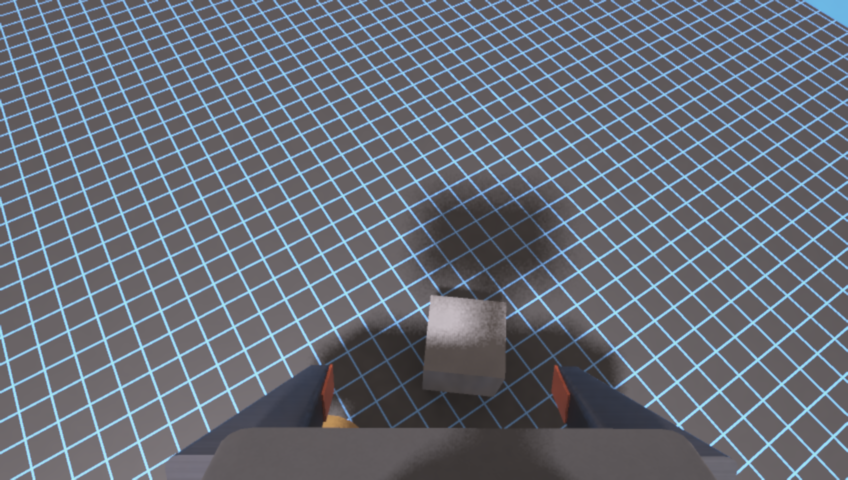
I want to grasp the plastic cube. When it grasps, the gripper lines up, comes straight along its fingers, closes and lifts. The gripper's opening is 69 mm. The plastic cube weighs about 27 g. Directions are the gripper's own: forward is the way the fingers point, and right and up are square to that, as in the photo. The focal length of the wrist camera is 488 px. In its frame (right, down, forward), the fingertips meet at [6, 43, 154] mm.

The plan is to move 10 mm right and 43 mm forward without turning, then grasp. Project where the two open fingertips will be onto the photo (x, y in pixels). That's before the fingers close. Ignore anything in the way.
[376, 312] and [550, 313]

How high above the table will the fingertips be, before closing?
33 mm

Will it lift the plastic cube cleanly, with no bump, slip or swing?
Yes.

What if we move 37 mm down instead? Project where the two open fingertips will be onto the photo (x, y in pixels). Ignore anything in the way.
[339, 470] and [541, 470]

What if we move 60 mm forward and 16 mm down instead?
[358, 324] and [514, 325]

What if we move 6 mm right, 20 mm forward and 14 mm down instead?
[361, 376] and [551, 377]

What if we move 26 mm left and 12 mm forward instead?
[260, 355] and [465, 356]

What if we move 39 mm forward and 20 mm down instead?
[352, 360] and [523, 361]

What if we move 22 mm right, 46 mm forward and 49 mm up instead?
[406, 190] and [593, 192]

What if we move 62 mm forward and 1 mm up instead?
[357, 287] and [517, 288]

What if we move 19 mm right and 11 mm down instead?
[395, 407] and [608, 408]
